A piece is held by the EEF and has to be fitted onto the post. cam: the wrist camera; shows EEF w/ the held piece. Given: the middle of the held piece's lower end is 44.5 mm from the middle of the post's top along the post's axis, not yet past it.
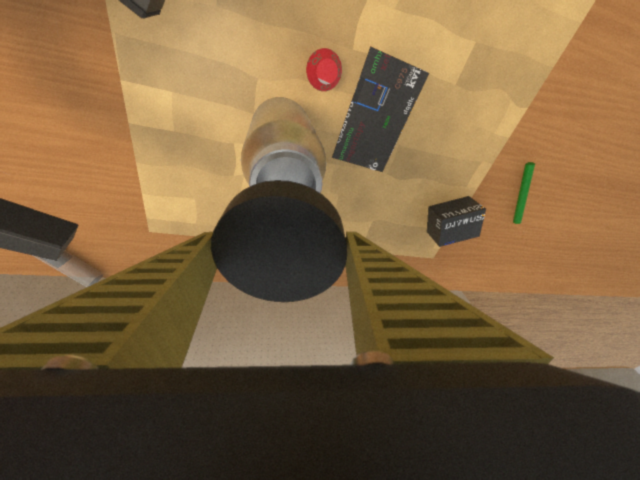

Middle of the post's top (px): (286, 186)
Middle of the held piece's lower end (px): (283, 236)
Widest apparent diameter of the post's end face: 71 px
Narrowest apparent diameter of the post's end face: 65 px
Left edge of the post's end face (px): (250, 188)
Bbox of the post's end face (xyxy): [250, 151, 320, 216]
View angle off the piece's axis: 35°
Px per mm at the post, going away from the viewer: 1.9
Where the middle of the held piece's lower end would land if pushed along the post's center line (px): (281, 182)
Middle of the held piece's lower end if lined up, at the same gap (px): (291, 241)
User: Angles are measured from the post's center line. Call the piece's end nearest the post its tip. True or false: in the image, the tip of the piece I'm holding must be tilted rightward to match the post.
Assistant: False
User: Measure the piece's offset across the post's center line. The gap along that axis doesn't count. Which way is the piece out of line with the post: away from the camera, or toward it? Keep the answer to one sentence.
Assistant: It is out of line toward the camera.
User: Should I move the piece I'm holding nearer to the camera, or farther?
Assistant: I should move it farther.
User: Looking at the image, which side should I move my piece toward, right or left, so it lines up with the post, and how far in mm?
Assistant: Right, 2.5 mm
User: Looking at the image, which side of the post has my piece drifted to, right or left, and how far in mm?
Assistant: Left, 2.5 mm
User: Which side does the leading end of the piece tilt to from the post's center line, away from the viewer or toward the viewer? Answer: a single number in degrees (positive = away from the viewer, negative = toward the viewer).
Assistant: 1
